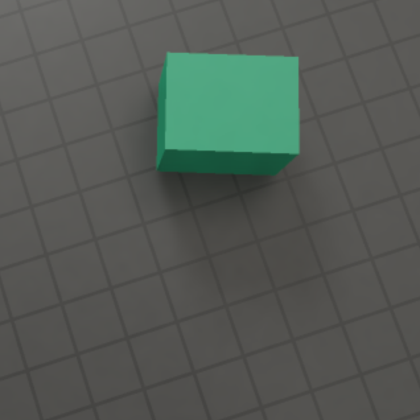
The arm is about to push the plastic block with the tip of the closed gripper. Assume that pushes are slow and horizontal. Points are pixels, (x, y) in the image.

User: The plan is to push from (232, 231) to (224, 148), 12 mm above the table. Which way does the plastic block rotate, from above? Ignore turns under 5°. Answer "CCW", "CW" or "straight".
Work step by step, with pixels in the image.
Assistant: In the image, it goes mostly up.
The center of mass is at (223, 116). Projected to the push's height, it's at (221, 120).
The push's line passes through the center of mass.
Pushing up, through the center of mass, slides it with almost no turn.
Answer: straight
